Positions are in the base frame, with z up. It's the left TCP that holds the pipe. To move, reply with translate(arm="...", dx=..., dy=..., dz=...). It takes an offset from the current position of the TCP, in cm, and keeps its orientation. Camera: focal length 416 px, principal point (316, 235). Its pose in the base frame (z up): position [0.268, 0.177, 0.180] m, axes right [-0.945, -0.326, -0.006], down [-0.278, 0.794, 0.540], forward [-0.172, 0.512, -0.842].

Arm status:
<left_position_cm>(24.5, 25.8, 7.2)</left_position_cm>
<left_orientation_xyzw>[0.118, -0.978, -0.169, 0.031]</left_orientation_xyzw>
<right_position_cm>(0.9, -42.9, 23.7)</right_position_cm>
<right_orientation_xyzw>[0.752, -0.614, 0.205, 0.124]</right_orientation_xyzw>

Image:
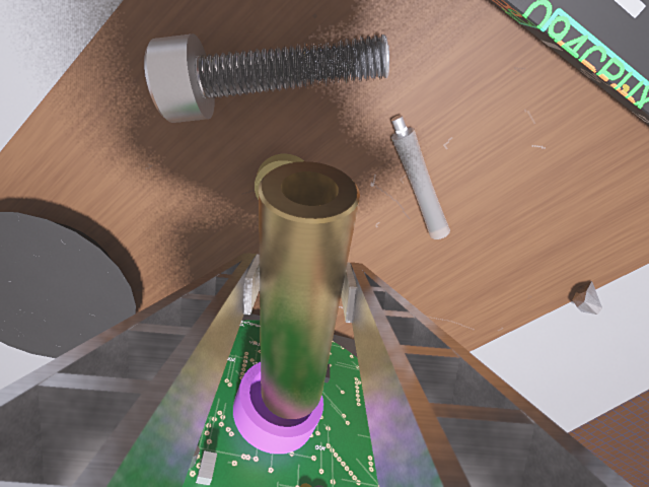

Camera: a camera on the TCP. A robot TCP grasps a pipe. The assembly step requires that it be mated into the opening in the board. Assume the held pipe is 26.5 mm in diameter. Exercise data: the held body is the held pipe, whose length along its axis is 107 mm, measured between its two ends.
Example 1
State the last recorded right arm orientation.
[0.752, -0.614, 0.205, 0.124]
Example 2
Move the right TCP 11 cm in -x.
translate(arm="right", dx=-11.0, dy=0.0, dz=0.0)
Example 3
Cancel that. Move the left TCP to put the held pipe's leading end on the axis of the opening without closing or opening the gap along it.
translate(arm="left", dx=0.3, dy=0.0, dz=0.1)
